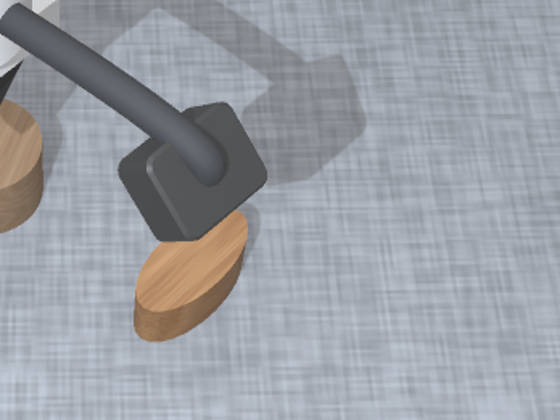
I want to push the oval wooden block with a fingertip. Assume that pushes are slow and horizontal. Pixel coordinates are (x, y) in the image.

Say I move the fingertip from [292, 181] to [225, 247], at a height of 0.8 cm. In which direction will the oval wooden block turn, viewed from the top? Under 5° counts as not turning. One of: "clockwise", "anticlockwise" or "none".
none
